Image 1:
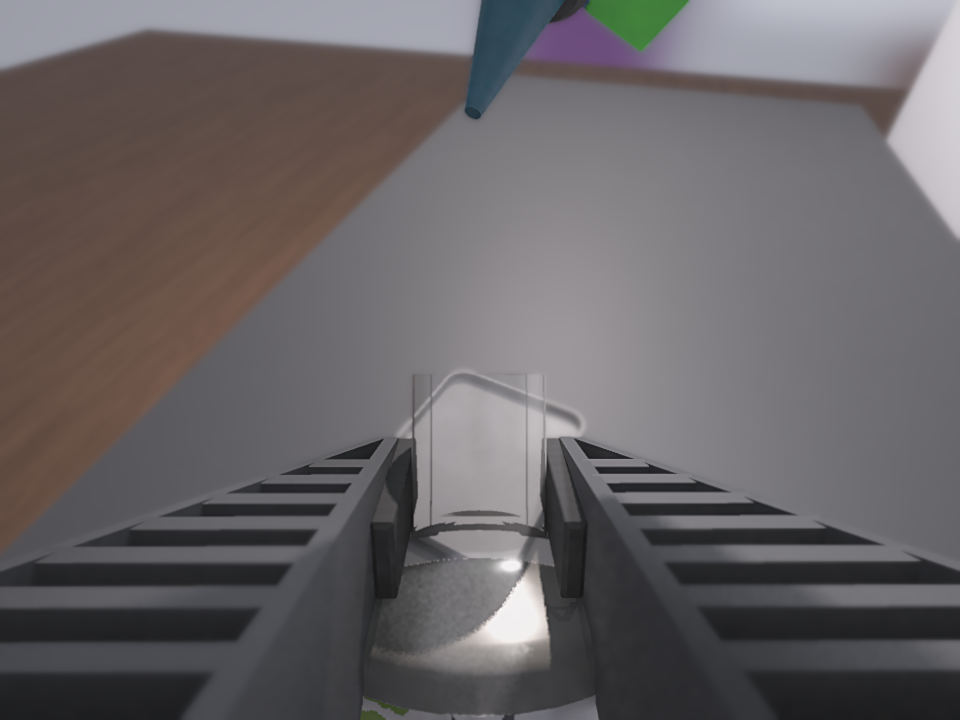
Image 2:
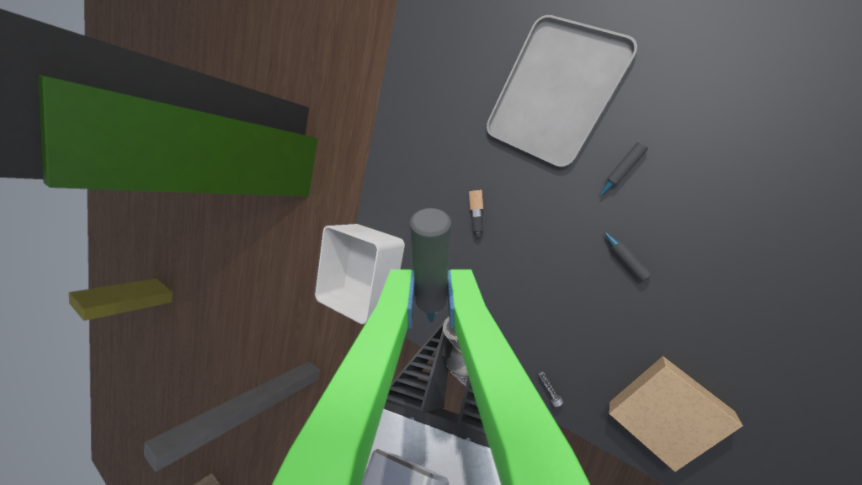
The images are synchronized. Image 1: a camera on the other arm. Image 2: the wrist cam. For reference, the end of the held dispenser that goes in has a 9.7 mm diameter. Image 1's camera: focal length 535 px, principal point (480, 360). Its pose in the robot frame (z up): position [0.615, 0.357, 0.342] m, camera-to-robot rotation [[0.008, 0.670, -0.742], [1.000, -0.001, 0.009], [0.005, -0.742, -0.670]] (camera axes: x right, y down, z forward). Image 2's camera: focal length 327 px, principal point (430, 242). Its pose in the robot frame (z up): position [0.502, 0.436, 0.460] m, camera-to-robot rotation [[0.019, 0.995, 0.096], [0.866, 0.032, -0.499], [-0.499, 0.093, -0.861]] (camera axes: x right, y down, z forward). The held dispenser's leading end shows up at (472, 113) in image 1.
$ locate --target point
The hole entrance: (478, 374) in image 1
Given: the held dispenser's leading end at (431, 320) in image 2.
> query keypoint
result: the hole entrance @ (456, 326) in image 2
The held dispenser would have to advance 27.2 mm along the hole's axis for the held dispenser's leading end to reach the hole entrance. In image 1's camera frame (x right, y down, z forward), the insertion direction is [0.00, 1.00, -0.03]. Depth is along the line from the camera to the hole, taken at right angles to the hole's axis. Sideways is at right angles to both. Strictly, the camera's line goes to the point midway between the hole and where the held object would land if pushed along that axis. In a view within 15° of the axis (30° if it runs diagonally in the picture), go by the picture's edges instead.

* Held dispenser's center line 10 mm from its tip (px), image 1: (503, 35)
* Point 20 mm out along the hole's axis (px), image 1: (478, 213)
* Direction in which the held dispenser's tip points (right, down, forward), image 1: [-0.34, 0.92, -0.18]
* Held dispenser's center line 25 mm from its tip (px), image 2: (431, 291)
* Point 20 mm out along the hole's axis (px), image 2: (444, 309)
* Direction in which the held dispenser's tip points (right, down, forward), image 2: [0.00, 0.69, 0.73]
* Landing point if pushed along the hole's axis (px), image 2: (449, 343)
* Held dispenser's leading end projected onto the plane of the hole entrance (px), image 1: (472, 373)

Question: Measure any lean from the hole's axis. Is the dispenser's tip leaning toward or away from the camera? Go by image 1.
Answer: It's leaning toward the camera.

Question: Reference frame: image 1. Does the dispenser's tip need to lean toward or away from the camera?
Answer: It needs to lean away from the camera.

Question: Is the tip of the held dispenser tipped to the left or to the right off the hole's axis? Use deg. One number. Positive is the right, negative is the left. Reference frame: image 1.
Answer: -20

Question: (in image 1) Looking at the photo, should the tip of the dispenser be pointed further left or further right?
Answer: It should be pointed further right.

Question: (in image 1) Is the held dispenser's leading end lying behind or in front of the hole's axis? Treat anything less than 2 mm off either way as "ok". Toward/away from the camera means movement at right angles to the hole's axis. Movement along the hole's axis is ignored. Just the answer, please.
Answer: In front

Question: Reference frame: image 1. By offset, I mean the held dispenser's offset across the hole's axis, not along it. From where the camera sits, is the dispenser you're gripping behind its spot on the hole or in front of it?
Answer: In front
